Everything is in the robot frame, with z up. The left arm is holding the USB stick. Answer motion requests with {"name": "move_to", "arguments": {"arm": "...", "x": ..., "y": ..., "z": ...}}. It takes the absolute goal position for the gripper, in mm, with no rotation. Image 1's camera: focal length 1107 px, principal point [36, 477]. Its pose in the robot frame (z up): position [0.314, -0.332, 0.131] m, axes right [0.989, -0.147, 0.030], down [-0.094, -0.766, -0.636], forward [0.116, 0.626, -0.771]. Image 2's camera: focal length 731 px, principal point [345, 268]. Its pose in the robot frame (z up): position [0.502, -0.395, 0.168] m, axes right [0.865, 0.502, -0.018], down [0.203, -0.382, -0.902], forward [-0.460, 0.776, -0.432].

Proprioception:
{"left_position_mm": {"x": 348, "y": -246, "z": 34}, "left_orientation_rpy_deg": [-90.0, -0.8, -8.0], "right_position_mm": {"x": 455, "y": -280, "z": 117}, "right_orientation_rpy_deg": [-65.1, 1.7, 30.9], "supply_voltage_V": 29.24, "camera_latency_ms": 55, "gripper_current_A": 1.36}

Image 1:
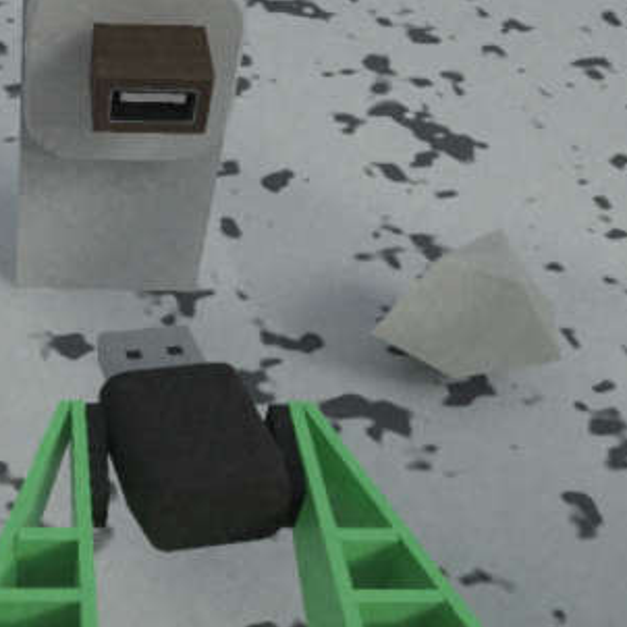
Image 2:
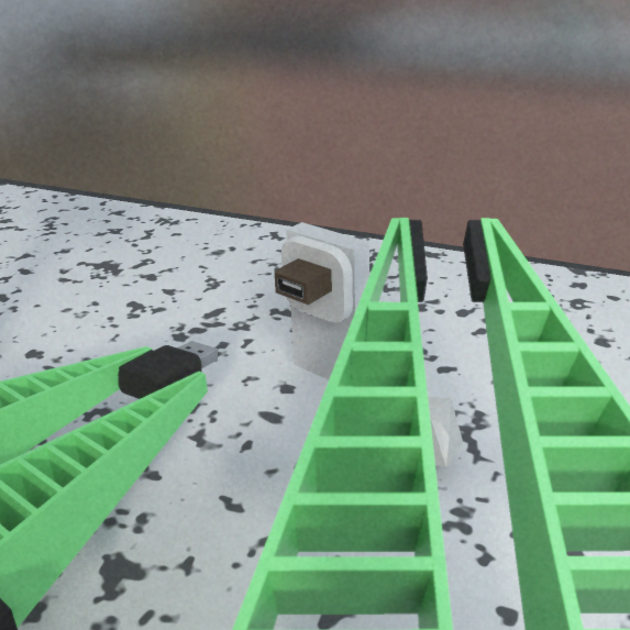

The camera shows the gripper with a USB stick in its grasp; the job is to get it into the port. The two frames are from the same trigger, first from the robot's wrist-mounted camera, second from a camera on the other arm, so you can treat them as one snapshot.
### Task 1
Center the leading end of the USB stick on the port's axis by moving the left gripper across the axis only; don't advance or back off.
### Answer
{"name": "move_to", "arguments": {"arm": "left", "x": 352, "y": -247, "z": 42}}

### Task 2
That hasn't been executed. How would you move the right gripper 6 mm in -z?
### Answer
{"name": "move_to", "arguments": {"arm": "right", "x": 455, "y": -280, "z": 111}}
